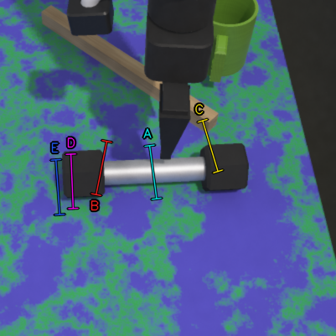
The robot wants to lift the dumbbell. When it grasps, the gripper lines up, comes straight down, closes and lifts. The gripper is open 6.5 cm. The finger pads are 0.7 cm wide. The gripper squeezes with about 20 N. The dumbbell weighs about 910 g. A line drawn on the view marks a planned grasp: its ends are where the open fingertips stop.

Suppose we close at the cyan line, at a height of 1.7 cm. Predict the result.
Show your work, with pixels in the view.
Open fingertips: (149, 145) and (156, 198)
Way in: clear.
The fingers overlap it by 1.7 cm from their tips.
Width at the pads: 2.3 cm
Once gripped, the pads press on it head-on.
Weight: about 910 g
Center of mass: (153, 170), 0.1 cm horizontally from the middle of where it's gripped
The pads can hold that.
Answer: It's held firmly, and lifts cleanly.
